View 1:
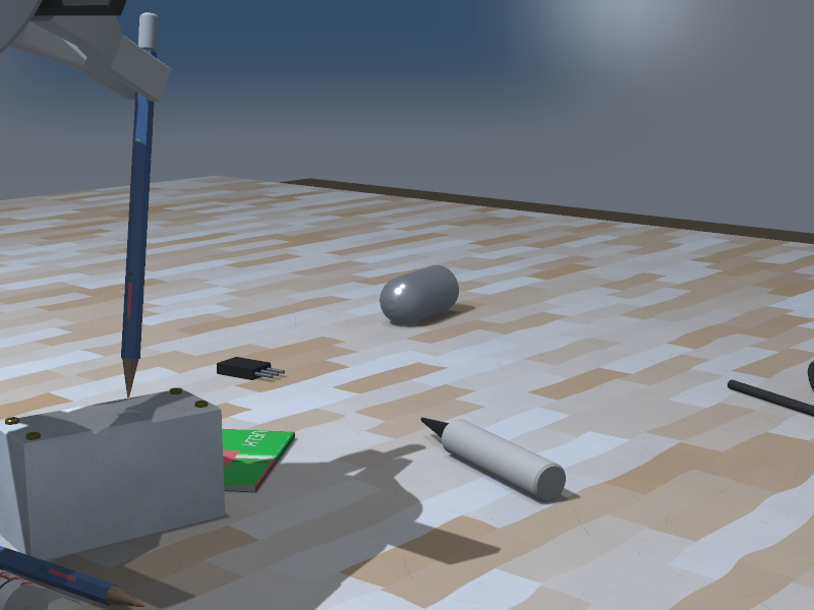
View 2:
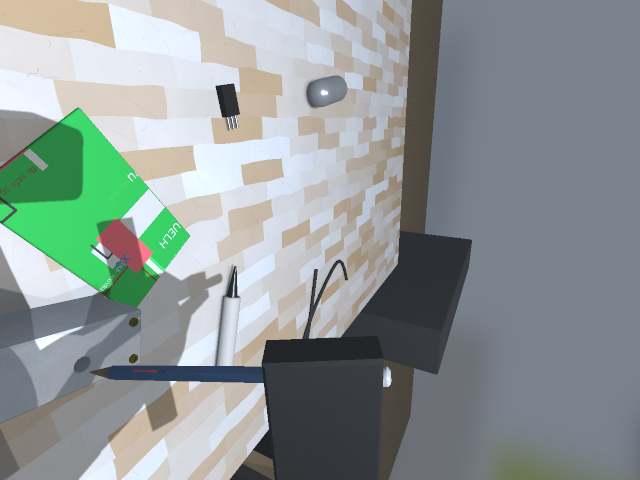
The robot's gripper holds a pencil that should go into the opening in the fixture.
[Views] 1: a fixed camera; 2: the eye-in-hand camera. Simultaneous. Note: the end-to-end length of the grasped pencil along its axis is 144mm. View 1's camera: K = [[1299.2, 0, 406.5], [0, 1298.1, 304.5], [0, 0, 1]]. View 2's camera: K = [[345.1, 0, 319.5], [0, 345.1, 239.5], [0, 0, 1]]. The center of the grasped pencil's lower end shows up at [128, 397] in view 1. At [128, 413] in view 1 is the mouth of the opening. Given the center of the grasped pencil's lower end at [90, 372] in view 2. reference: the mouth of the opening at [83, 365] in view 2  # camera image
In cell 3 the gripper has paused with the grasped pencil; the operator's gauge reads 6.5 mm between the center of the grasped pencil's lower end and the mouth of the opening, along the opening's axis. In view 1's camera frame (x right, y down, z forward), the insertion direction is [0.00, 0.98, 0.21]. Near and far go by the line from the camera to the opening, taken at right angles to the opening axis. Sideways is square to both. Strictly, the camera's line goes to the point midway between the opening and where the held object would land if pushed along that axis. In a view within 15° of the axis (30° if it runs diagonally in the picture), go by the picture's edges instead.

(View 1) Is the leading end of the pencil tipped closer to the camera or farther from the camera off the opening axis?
closer

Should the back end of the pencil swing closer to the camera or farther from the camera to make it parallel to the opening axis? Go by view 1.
closer

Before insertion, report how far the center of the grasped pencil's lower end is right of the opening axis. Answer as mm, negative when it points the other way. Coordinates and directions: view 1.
0
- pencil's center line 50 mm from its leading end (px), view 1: [135, 262]

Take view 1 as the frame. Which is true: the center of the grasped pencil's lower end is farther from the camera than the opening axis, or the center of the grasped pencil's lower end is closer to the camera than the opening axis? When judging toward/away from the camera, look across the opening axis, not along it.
closer

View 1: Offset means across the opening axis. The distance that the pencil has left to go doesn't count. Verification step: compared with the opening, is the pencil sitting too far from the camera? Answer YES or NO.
NO
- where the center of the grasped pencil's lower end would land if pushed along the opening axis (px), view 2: [82, 368]
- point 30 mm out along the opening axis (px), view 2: [121, 384]
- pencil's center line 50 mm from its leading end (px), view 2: [176, 373]

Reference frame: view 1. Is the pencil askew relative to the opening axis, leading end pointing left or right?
left

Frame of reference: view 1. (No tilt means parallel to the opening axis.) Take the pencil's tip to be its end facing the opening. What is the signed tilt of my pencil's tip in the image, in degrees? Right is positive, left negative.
-6°
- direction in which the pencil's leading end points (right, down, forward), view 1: [-0.04, 1.00, -0.07]
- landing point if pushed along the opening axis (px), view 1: [129, 414]
